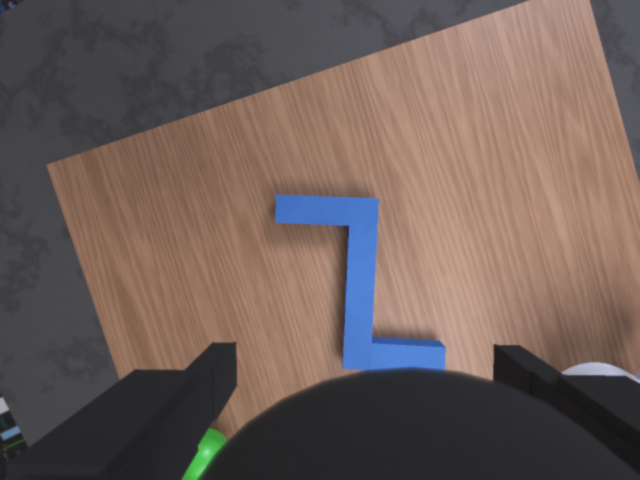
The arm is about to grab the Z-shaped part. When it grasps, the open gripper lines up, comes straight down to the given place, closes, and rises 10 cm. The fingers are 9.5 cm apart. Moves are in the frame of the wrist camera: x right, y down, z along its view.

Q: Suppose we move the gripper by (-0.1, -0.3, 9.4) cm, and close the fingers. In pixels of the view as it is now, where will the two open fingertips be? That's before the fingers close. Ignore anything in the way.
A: (270, 306) and (416, 307)

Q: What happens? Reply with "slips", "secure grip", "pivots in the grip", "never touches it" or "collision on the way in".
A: never touches it
